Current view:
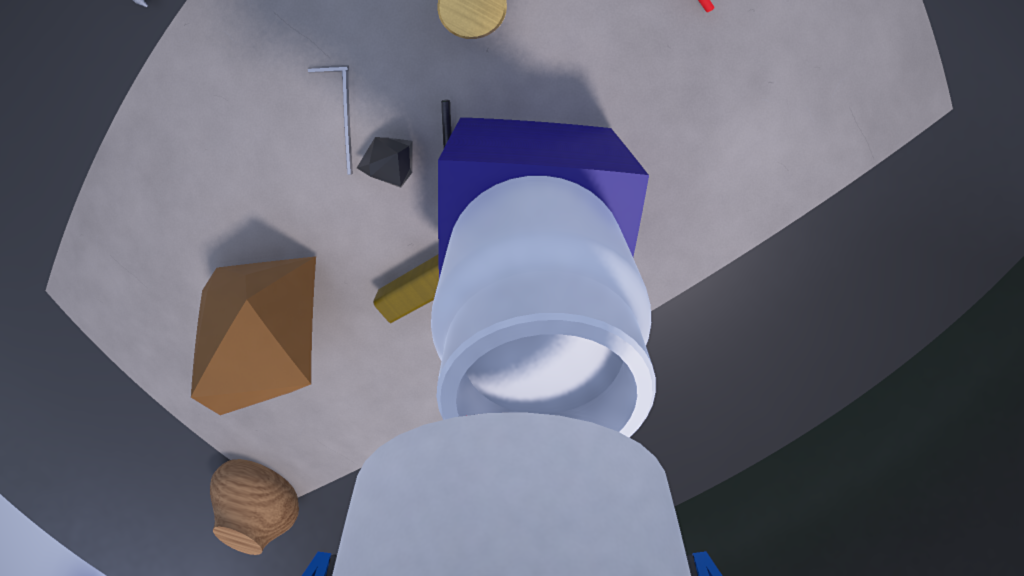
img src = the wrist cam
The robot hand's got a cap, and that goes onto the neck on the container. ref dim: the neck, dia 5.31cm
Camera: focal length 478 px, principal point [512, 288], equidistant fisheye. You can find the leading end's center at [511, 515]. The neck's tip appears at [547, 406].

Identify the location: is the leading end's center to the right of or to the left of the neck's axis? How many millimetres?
Left, 8.1 mm
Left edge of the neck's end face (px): [441, 408]

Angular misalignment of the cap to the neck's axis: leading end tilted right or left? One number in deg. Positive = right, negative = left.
-0.4

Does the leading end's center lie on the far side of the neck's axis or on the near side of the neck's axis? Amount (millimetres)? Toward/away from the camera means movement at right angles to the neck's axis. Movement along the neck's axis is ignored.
Near side, 2.8 mm

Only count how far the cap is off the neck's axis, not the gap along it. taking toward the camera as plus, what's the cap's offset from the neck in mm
+2.8 mm
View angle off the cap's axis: 59.2°
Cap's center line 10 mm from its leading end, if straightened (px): [511, 561]
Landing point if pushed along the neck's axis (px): [512, 399]
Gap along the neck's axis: 31.7 mm
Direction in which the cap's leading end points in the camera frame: [0.00, -0.53, 0.85]
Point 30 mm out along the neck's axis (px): [554, 513]
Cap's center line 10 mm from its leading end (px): [511, 561]
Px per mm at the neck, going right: 4.2
